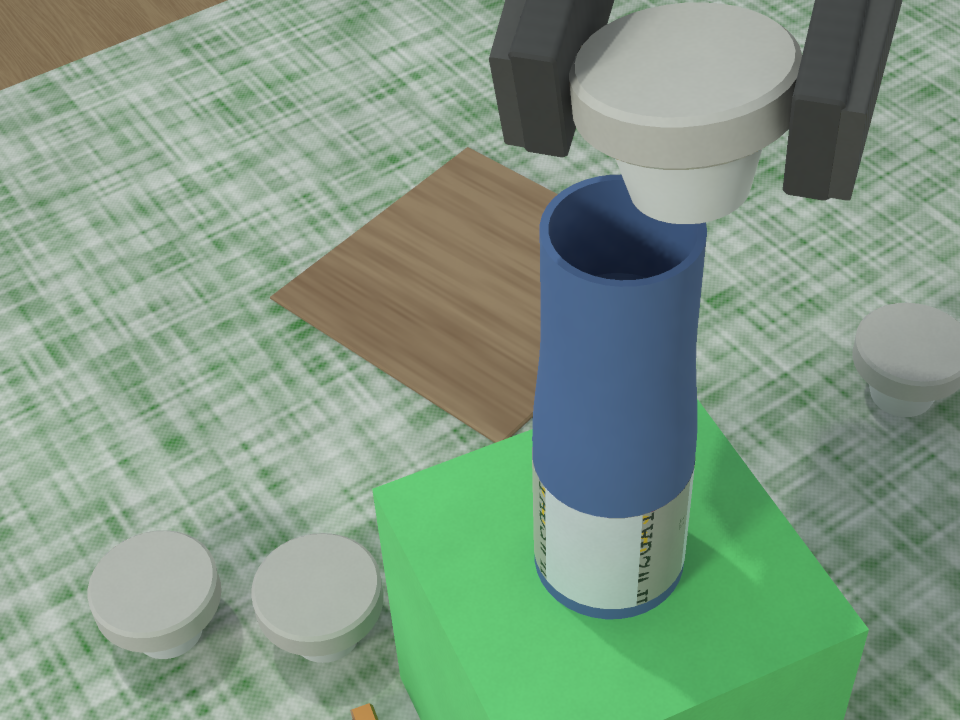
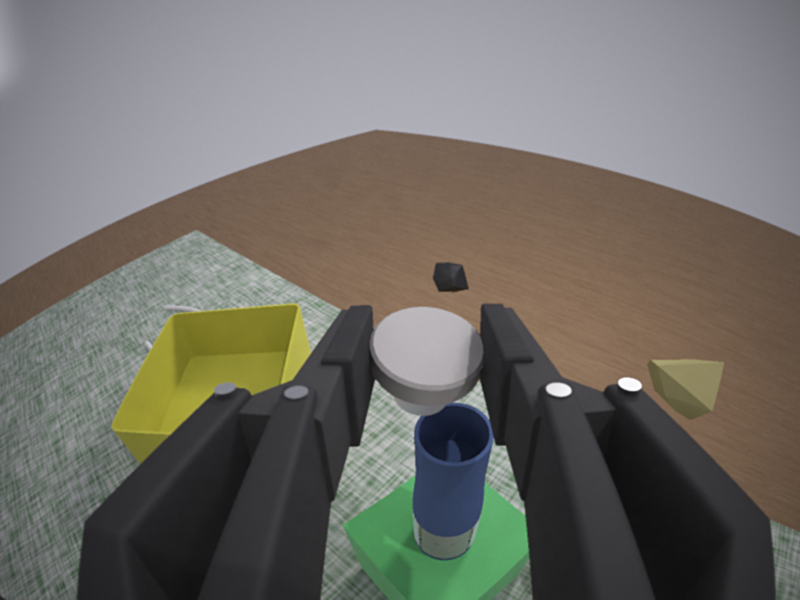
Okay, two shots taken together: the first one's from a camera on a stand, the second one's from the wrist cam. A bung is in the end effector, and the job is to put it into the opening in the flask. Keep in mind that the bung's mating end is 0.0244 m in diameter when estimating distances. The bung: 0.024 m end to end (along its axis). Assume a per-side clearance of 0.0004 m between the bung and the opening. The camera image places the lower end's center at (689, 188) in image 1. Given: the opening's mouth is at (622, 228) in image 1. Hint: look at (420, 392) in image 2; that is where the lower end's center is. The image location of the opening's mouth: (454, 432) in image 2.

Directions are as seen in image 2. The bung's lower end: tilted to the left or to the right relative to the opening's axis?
Left
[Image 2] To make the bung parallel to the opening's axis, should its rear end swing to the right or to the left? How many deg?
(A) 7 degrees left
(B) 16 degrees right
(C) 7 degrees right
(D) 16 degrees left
A
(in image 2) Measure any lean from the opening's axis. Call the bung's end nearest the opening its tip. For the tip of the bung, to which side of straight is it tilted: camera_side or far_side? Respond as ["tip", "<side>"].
["tip", "far_side"]
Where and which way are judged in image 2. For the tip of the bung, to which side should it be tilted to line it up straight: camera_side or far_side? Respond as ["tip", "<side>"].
["tip", "camera_side"]
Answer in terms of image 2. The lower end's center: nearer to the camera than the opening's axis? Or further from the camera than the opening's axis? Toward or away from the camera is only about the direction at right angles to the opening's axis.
Further
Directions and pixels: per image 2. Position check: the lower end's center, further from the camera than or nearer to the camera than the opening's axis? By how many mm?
5 mm further
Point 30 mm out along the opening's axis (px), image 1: (629, 83)
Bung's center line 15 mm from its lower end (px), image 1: (686, 106)
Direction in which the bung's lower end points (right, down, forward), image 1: [0.13, 0.74, 0.66]
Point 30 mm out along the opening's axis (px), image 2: (458, 372)
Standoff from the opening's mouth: 16 mm
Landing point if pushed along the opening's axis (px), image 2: (421, 421)
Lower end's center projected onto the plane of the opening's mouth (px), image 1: (683, 260)
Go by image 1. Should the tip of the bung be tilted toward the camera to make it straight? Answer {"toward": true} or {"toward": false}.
{"toward": false}
